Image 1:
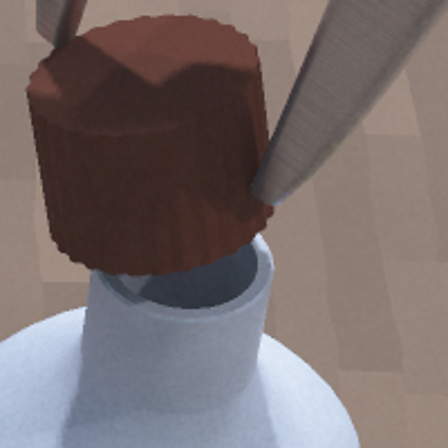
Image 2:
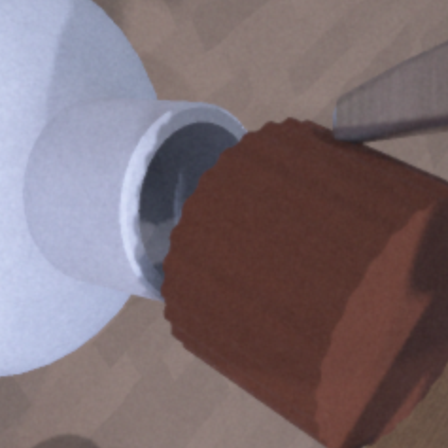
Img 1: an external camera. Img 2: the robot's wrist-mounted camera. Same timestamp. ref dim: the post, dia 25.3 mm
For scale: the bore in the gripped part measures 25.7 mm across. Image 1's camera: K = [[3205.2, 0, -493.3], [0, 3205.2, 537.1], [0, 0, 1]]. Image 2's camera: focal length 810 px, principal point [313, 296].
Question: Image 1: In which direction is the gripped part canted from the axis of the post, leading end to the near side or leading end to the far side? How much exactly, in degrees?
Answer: near side, 7°

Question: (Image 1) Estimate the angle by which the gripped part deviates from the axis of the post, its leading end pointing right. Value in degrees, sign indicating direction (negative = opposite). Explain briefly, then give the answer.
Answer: Leading end at [161, 212]
20 mm back along its center line: [144, 90]
If it were straight, that would be at [178, 102]
The difference has a component of 36.2 px left
At about 7.49 px/mm, that's 36.2 / 7.49 = 4.8 mm
Its rear end leans asin(4.8 / 20) = 14° that way, so its leading end points right
Answer: 14
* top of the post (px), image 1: [183, 258]
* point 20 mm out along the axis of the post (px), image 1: [201, 150]
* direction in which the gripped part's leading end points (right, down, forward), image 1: [0.24, 0.77, 0.59]
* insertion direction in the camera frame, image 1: [0.03, 0.67, 0.74]
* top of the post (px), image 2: [202, 206]
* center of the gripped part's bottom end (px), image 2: [261, 243]
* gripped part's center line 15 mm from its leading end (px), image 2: [357, 296]
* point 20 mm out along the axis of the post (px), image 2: [333, 227]
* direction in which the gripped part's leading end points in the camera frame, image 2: [-0.75, -0.44, 0.50]
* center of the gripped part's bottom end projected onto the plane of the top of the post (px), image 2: [211, 234]
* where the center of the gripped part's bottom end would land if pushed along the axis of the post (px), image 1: [154, 255]
